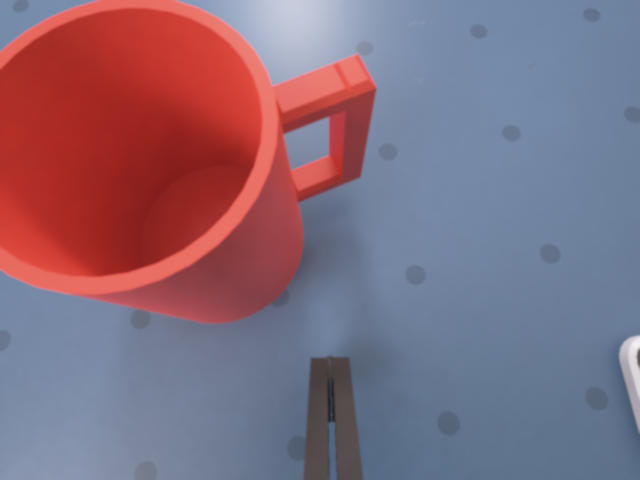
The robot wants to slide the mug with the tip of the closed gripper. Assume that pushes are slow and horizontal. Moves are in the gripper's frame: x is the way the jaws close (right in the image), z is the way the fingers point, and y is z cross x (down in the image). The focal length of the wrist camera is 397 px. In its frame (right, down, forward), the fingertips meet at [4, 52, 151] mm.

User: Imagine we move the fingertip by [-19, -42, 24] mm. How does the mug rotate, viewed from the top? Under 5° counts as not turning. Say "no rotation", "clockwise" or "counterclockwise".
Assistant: counterclockwise
